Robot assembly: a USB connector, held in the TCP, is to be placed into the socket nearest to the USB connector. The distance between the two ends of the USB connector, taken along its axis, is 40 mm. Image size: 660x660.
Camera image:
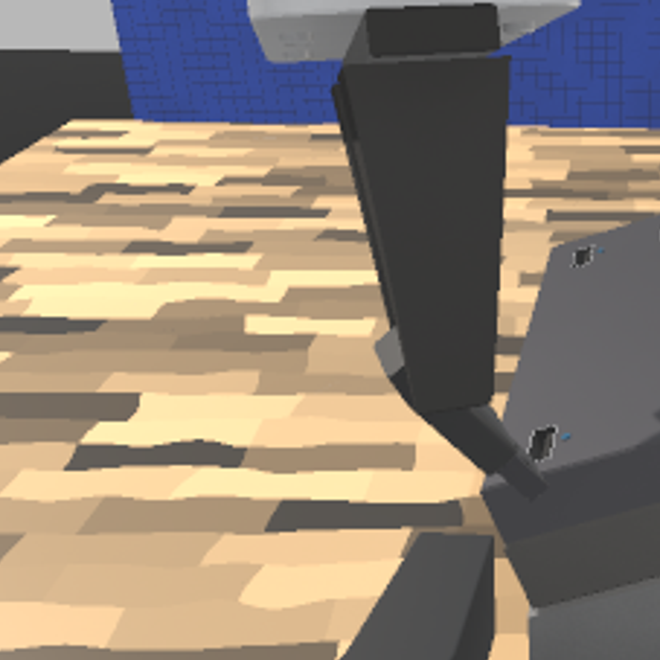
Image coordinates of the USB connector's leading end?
(530, 478)
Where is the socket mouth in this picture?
(541, 444)
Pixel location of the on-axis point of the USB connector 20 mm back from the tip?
(464, 418)
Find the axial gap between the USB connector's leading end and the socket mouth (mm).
2 mm
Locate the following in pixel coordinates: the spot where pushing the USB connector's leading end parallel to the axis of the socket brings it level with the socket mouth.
(534, 485)
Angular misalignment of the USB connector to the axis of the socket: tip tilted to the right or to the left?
right
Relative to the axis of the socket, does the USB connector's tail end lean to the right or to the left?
left
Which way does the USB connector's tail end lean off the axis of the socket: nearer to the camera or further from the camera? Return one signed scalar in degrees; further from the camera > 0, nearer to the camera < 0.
-11.2
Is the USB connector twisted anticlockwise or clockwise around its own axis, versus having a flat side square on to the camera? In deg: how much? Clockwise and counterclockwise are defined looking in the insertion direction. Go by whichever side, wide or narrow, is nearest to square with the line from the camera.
clockwise, 10.7 degrees
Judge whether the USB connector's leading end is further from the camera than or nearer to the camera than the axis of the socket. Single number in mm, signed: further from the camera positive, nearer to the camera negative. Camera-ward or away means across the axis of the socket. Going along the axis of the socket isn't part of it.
-14
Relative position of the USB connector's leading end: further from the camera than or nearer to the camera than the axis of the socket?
nearer
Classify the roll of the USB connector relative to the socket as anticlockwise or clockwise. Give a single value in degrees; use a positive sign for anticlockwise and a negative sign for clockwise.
+21.5
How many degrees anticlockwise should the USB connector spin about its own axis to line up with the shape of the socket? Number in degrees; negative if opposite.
-21.5
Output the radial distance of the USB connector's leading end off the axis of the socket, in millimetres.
15 mm
